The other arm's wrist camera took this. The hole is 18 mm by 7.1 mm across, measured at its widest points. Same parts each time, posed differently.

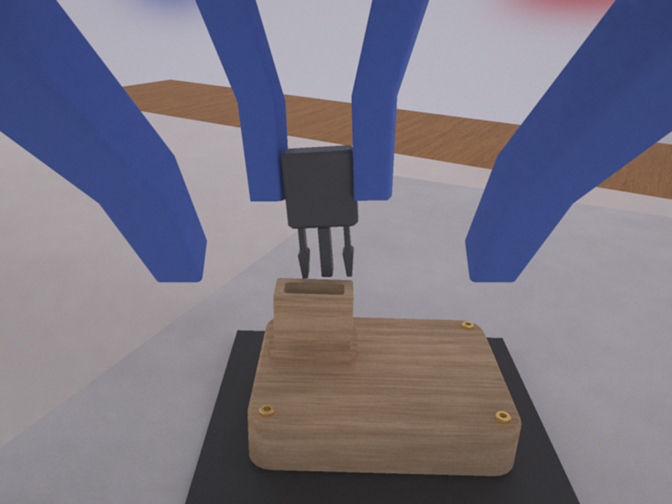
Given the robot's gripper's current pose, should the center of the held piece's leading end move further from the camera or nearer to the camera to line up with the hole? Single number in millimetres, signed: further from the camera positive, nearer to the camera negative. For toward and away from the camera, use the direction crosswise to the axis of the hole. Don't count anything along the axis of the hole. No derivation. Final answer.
-8.1
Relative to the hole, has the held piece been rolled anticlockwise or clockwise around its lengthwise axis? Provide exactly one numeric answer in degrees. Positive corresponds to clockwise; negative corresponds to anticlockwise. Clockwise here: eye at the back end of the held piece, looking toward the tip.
3
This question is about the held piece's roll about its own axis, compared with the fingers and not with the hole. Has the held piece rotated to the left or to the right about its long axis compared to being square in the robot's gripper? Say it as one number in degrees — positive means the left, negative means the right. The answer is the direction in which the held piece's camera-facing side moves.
-9
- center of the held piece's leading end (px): [327, 273]
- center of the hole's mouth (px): [314, 288]
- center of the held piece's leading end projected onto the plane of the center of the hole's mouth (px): [327, 276]

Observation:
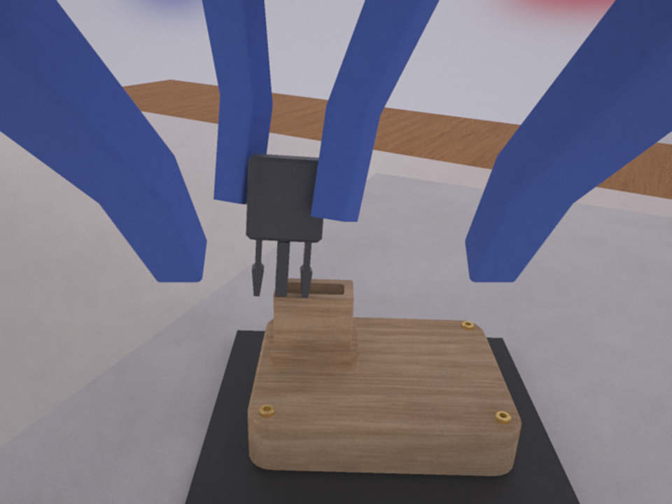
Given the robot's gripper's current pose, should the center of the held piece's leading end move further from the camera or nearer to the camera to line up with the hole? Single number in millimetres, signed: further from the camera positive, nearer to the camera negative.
6.4
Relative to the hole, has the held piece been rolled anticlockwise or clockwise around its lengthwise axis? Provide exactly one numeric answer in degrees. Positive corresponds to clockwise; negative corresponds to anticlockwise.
-6
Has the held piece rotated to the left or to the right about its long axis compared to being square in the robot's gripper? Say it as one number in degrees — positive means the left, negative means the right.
-31
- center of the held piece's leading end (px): [280, 293]
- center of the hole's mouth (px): [314, 288]
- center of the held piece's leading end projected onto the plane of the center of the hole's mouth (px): [280, 298]

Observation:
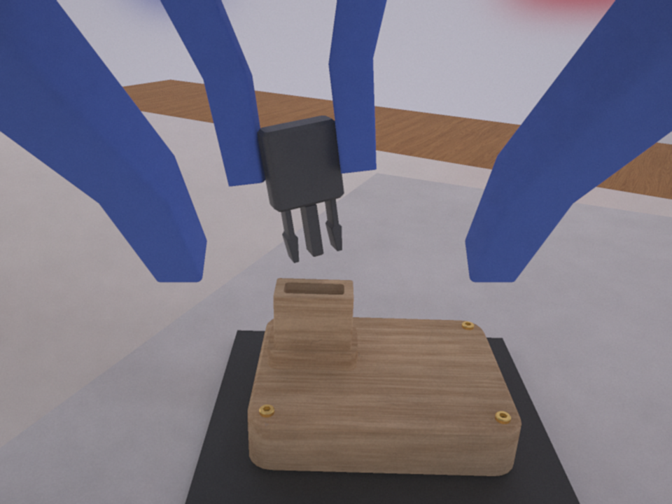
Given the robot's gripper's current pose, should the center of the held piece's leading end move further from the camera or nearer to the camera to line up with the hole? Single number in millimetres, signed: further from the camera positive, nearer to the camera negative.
-4.3
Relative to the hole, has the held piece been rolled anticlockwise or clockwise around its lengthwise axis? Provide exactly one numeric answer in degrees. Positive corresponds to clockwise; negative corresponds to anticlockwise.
-21
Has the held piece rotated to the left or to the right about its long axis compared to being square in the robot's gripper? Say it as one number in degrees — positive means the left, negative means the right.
-21
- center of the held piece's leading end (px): [315, 252]
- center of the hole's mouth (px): [314, 288]
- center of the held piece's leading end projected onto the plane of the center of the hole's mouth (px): [314, 281]

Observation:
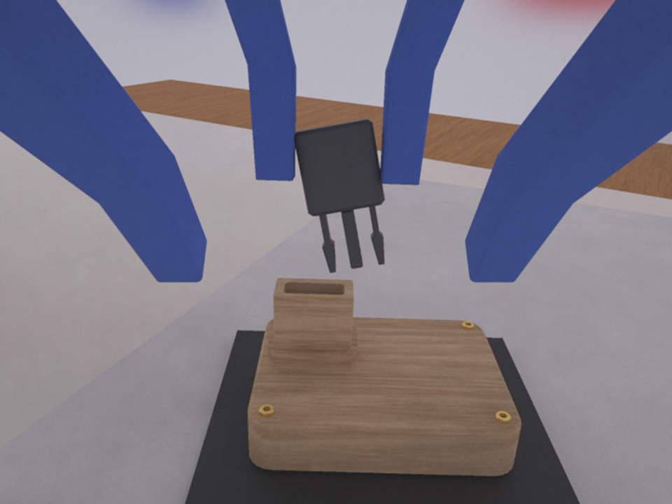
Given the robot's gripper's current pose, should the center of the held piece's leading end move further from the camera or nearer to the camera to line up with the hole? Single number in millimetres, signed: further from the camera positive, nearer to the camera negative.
7.4
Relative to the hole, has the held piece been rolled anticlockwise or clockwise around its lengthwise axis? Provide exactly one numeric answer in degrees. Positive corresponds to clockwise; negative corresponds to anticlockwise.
0
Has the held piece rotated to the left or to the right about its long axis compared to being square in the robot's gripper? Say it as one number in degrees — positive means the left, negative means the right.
1
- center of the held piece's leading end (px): [357, 265]
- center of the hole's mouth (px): [314, 288]
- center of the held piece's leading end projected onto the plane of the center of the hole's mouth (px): [355, 301]

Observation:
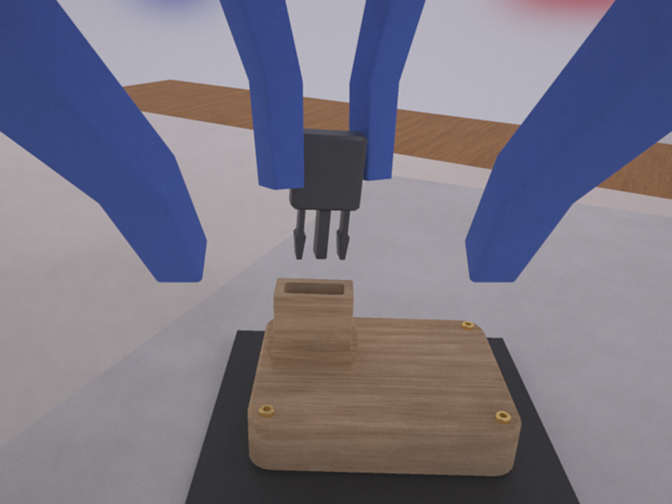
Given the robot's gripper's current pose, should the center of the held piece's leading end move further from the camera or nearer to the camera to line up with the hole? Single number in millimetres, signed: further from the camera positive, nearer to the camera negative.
-12.2
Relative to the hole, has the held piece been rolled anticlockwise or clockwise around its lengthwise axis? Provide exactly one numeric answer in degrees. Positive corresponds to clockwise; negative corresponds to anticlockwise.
-11
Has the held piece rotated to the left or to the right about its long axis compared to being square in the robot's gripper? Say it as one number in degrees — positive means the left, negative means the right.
22
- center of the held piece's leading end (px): [319, 255]
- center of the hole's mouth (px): [314, 288]
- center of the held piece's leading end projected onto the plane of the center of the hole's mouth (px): [319, 270]
